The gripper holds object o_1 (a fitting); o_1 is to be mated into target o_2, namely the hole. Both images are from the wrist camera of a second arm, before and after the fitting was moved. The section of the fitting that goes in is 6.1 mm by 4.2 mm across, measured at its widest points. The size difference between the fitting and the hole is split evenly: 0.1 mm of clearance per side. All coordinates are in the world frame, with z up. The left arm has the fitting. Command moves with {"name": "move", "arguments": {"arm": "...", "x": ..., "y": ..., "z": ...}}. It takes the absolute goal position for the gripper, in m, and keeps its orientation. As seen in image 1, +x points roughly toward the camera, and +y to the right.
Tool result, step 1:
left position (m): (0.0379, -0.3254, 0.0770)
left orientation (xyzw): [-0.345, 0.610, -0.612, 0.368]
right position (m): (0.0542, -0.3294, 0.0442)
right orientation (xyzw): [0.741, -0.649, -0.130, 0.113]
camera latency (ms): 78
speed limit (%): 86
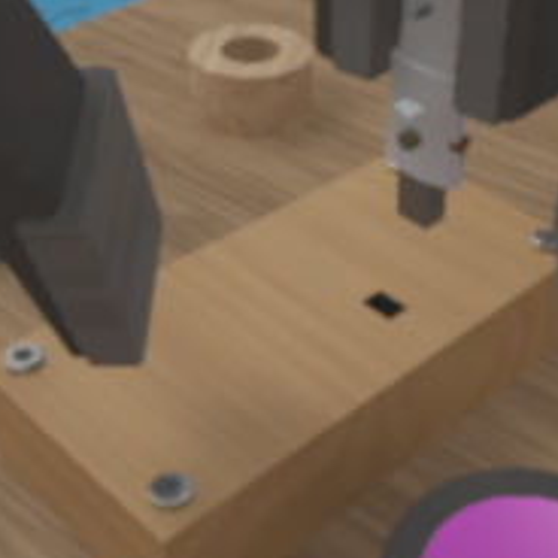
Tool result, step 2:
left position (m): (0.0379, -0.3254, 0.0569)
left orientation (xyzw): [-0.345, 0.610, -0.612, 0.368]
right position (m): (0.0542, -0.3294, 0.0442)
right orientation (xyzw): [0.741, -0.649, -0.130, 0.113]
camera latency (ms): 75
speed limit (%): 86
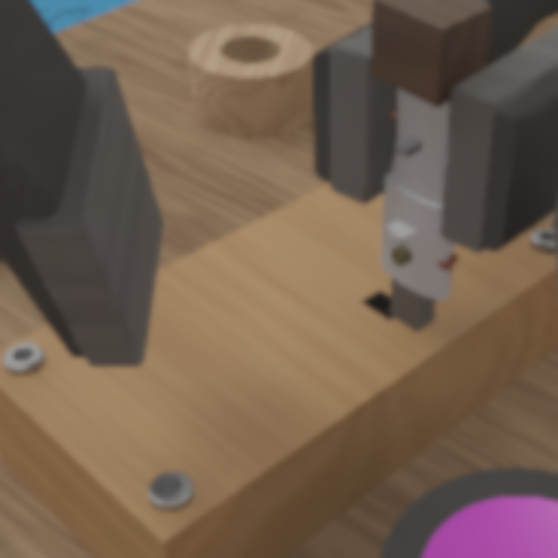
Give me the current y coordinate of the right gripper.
-0.3294 m
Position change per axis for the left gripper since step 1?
(0.0000, 0.0000, -0.0201)
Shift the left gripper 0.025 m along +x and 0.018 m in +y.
{"name": "move", "arguments": {"arm": "left", "x": 0.0629, "y": -0.3074, "z": 0.0569}}
